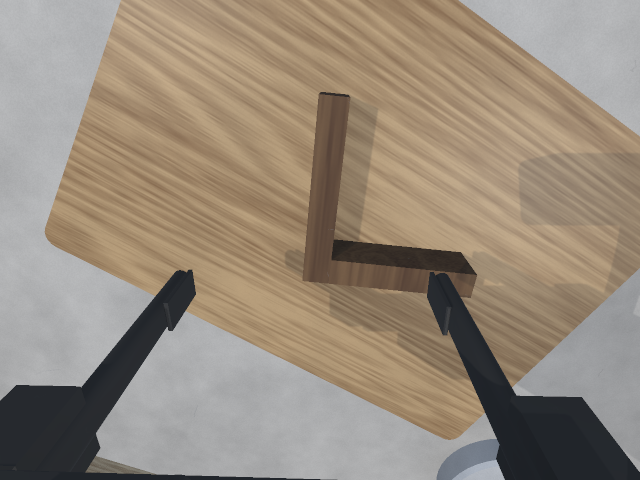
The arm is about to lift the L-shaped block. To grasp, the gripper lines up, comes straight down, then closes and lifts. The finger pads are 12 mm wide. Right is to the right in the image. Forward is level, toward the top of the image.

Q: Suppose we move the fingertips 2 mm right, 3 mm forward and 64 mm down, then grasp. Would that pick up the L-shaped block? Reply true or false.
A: true
